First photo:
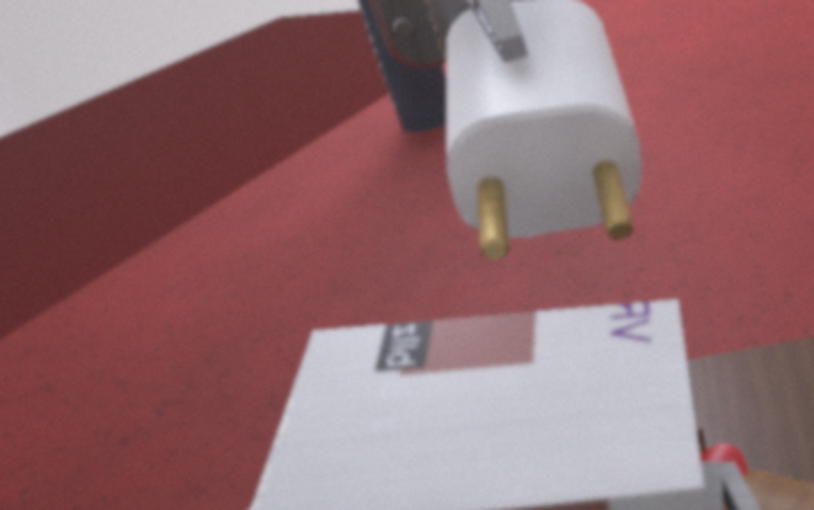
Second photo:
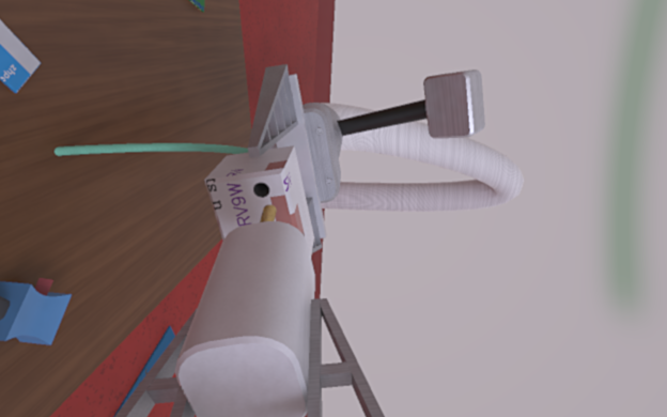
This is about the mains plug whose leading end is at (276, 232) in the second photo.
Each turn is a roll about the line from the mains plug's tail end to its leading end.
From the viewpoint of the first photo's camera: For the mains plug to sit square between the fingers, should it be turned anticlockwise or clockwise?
Anticlockwise

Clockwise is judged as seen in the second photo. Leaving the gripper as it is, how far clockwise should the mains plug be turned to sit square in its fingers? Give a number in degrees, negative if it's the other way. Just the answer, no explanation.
6

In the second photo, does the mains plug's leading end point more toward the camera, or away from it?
Away

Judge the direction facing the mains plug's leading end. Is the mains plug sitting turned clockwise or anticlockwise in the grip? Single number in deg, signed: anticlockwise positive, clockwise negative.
-6

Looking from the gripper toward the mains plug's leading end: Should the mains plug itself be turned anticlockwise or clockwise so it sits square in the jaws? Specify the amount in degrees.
Clockwise, 6°
